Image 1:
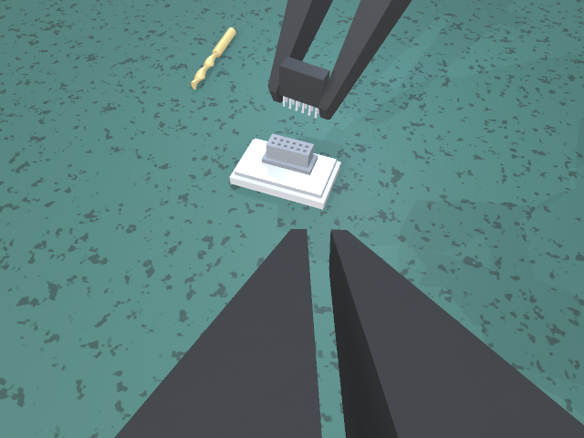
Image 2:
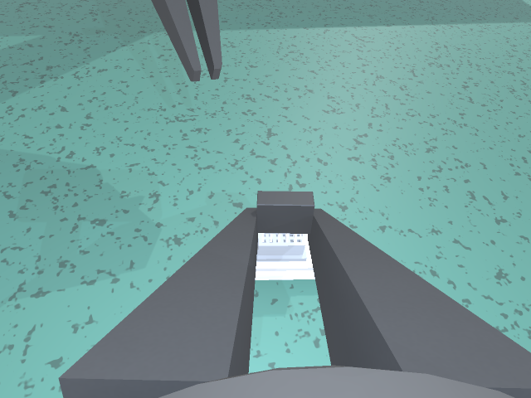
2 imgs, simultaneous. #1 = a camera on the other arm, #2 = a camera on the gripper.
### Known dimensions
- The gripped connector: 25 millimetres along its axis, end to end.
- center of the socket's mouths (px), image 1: [290, 144]
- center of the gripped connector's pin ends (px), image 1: [301, 109]
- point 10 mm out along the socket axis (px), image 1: [290, 129]
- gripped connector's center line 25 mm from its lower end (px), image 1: [304, 67]
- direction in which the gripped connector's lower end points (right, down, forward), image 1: [-0.05, 0.56, 0.83]
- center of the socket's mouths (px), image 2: [281, 237]
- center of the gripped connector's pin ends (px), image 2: [282, 238]
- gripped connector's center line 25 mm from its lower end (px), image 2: [285, 197]
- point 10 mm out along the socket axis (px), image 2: [283, 225]
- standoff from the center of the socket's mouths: 0.0151 m
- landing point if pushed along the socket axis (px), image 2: [279, 256]
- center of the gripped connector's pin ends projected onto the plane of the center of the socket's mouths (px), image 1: [300, 132]
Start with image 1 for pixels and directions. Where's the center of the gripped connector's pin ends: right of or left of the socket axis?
right
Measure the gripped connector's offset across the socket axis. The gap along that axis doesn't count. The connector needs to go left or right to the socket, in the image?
Left
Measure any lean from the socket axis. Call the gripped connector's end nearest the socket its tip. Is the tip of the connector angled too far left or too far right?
Too far left
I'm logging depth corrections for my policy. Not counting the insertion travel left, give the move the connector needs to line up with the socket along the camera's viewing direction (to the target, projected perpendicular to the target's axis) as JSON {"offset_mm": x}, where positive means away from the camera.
{"offset_mm": -9.6}
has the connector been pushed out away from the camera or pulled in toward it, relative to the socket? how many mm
pushed out away from the camera, 9.6 mm
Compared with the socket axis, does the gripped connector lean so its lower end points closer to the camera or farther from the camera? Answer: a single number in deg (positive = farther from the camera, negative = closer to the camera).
4.8
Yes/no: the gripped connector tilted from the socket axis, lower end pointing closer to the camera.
no
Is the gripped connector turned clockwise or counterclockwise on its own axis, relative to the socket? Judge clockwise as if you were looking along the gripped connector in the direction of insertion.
clockwise
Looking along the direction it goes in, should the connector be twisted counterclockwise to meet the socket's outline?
Yes.
